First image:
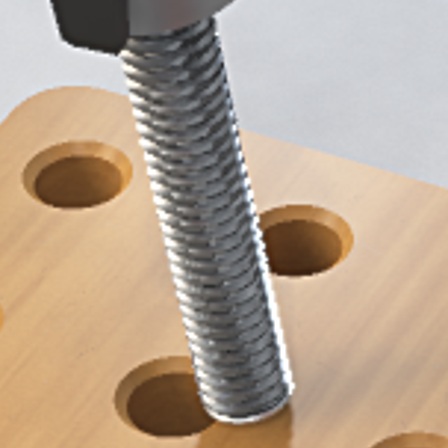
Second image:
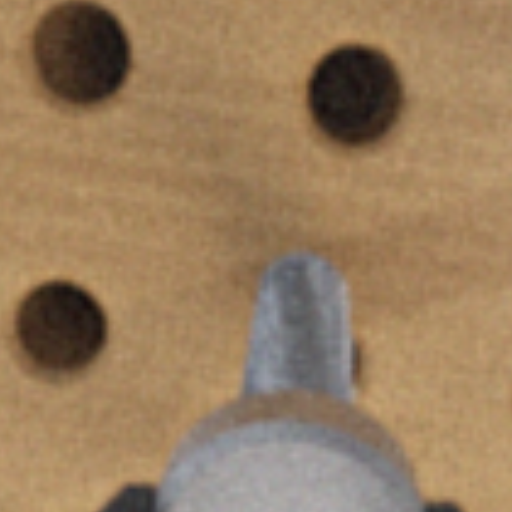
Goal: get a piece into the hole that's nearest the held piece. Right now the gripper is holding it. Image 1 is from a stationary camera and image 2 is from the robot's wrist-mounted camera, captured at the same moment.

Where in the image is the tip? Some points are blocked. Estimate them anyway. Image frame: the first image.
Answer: (247, 396)
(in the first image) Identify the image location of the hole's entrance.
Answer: (174, 396)
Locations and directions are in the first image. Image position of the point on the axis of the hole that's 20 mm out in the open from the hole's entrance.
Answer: (165, 307)
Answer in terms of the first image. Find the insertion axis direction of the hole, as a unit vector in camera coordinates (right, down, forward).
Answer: [0.00, 0.70, 0.71]
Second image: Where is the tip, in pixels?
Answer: (302, 295)
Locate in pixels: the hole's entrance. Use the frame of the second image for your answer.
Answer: (316, 365)
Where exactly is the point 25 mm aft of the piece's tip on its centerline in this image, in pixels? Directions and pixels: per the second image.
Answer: (299, 344)
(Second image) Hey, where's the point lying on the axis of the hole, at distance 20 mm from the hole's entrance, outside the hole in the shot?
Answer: (316, 393)
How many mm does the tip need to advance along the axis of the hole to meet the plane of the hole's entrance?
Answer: 1.1 mm
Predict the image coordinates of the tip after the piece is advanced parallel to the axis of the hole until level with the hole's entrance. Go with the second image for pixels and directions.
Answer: (302, 294)
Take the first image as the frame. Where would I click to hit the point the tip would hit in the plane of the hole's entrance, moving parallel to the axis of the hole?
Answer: (248, 401)
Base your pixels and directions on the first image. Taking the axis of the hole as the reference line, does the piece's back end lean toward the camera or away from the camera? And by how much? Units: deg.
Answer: 3 deg away
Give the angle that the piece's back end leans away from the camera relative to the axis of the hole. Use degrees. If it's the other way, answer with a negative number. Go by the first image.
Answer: 3
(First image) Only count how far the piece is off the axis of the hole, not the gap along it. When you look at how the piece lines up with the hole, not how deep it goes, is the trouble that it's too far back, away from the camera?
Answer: No
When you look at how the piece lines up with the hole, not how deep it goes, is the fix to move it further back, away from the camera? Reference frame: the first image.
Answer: Yes
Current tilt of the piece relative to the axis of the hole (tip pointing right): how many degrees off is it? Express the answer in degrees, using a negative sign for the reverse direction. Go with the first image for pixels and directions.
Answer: 6
